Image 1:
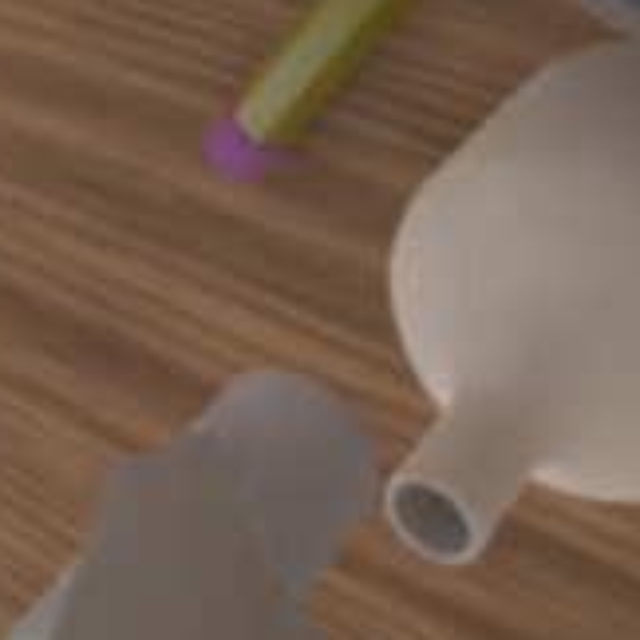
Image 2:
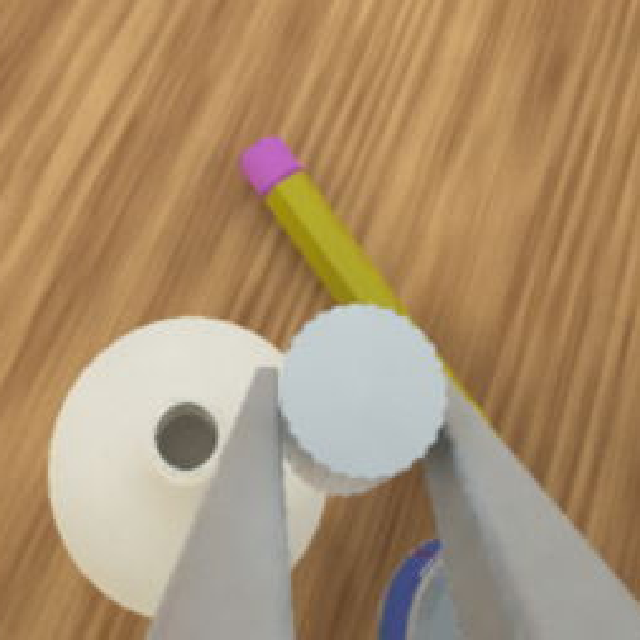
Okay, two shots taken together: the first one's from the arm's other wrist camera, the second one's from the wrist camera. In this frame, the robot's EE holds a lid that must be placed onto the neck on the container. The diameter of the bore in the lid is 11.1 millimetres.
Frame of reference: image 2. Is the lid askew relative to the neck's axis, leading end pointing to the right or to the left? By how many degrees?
Right, 3°

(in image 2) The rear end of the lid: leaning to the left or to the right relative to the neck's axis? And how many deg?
Left, 3°

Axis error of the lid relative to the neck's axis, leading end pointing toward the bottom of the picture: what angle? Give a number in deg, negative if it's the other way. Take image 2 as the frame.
0
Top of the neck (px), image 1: (430, 519)
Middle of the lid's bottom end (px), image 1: (300, 440)
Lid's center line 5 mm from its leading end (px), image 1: (270, 477)
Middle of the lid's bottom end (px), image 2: (339, 426)
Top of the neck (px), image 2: (186, 435)
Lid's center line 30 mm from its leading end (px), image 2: (361, 390)
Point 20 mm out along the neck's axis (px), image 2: (184, 417)
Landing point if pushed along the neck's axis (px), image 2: (326, 438)
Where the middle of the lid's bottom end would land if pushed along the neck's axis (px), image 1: (377, 354)

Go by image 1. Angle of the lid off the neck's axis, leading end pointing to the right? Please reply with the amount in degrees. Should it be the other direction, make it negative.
-3

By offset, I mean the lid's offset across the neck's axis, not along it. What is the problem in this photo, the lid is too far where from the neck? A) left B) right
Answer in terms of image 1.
A

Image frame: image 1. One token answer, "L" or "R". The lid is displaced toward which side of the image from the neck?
L
